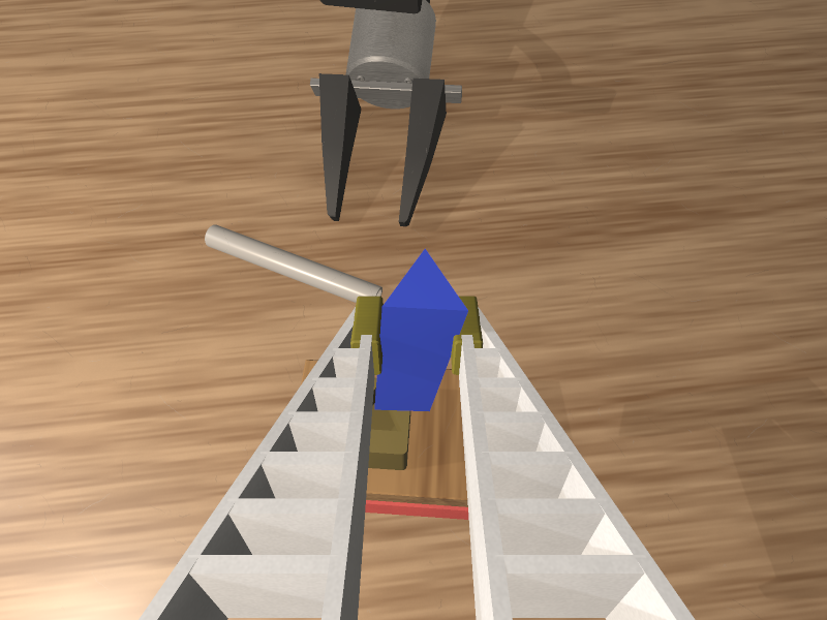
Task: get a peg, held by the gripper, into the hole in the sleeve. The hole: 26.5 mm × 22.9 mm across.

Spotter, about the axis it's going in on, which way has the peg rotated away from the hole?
Counterclockwise
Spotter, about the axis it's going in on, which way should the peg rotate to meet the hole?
Clockwise
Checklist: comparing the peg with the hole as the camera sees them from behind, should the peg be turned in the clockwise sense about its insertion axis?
Yes
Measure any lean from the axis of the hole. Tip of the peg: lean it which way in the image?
Right
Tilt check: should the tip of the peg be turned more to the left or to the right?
right
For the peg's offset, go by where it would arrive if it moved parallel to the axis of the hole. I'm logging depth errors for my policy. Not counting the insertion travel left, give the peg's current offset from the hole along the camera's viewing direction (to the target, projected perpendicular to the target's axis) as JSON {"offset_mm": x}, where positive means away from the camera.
{"offset_mm": -7.8}
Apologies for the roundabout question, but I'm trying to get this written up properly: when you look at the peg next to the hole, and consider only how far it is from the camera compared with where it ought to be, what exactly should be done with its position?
Move it farther from the camera
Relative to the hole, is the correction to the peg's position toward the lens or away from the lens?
Away from the lens
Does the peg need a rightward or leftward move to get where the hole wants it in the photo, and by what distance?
Leftward, 12.2 mm
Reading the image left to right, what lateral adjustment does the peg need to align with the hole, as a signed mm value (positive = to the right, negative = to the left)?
-12.2 mm
